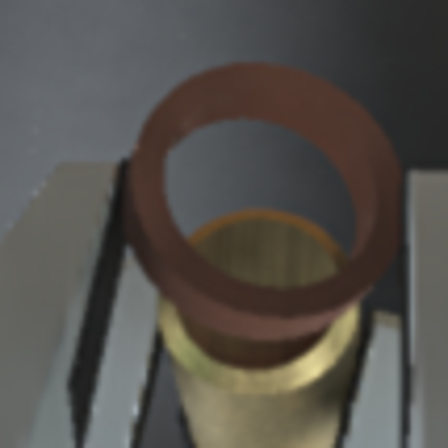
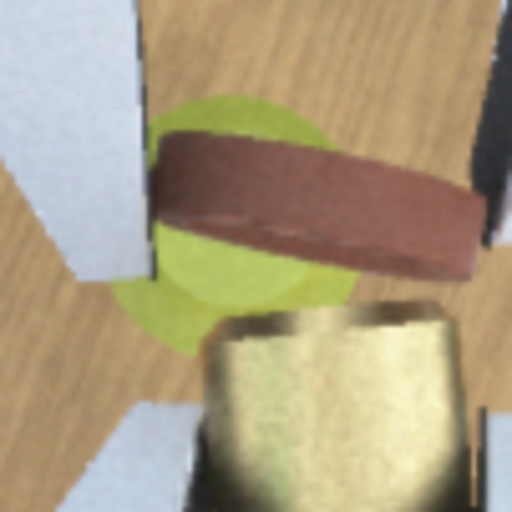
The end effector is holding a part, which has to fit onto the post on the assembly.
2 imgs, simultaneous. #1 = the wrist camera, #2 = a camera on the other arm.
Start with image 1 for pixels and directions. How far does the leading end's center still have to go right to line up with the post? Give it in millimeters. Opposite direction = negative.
-0.8
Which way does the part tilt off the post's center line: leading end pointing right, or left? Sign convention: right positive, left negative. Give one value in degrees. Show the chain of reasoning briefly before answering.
Leading end at (255, 212)
10 mm back along its center line: (280, 173)
If it were straight, that would be at (251, 170)
The difference has a component of 28.8 px right
At about 10.0 px/mm, that's 28.8 / 10.0 = 2.9 mm
Its tail end leans asin(2.9 / 10) = 17° that way, so its leading end points left
Answer: -17
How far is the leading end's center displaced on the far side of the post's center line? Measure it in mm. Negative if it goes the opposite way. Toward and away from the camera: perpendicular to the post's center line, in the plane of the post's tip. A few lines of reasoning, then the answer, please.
Image 1: leading end at (255, 212), post at (257, 292)
Image 2: leading end at (307, 249), post at (325, 308)
Let g be the gap along the axis, d the offset away from image 1's camera, and s the offset to the right in image 1
s ≈ 0.8 mm
In image 1 it looks 8.5 mm out along the axis: 0.38 g + 0.93 d - 0.01 s = 8.5
In image 2 it looks 5.3 mm out along the axis: 1.0 g - 0.02 d = 5.3
Solving: g = 5.4 mm, d = 6.9 mm
Answer: 6.9
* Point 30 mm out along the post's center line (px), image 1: (242, 168)
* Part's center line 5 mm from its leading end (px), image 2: (319, 193)
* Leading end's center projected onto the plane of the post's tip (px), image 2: (313, 311)
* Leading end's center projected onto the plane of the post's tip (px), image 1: (257, 233)
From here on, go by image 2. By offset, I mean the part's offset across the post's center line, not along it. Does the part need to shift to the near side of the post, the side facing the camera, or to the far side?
near
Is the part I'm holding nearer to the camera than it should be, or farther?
It's farther than it should be.
